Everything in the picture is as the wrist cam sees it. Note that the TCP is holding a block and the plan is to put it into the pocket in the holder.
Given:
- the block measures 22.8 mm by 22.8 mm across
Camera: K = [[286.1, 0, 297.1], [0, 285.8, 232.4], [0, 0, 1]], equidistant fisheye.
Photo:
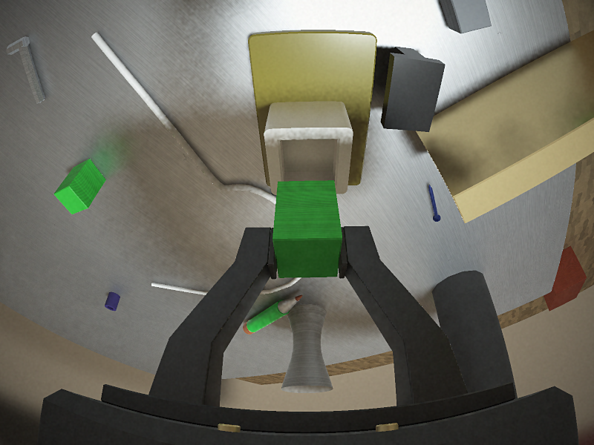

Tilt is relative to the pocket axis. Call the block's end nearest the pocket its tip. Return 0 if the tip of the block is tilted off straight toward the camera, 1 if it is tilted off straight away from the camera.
1
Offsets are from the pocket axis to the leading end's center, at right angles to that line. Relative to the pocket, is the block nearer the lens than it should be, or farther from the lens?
Farther
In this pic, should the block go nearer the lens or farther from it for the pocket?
Nearer
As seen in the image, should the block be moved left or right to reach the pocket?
Right
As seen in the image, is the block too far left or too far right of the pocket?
Too far left
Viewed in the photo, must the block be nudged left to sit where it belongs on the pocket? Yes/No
No
